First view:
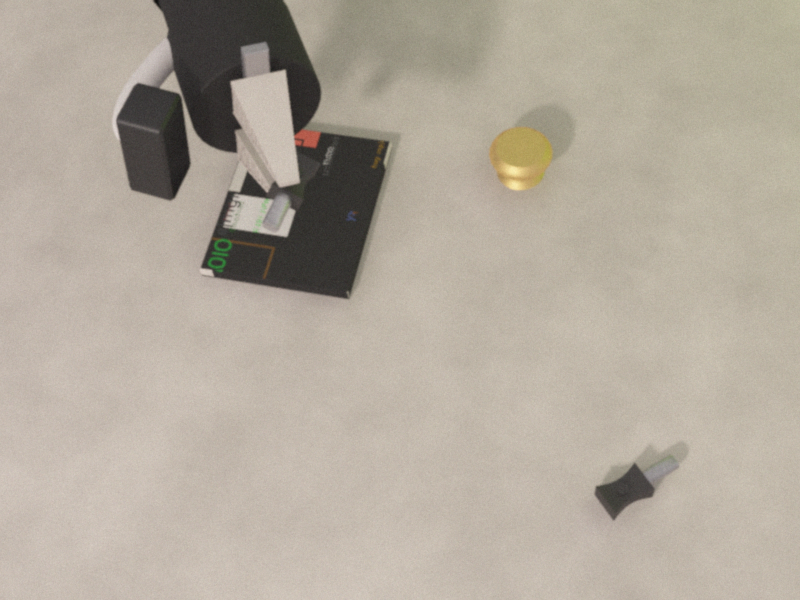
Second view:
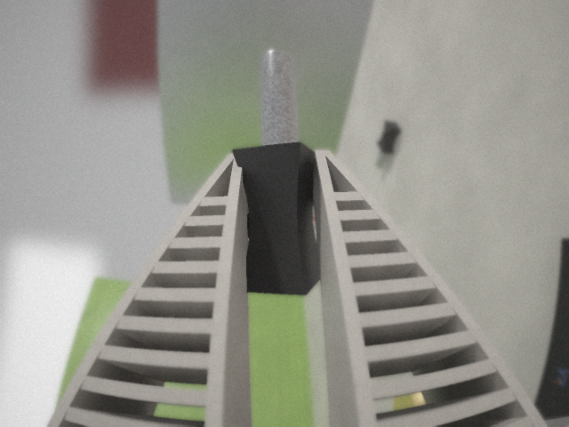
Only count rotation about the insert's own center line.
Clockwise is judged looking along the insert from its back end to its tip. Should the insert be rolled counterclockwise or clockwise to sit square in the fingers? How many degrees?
Clockwise, 18°

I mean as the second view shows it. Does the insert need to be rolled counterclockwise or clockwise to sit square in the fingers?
Clockwise

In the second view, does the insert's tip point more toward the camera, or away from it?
Away

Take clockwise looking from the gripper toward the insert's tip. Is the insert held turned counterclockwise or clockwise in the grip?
Counterclockwise

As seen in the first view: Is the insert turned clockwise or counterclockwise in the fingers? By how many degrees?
Clockwise, 18°
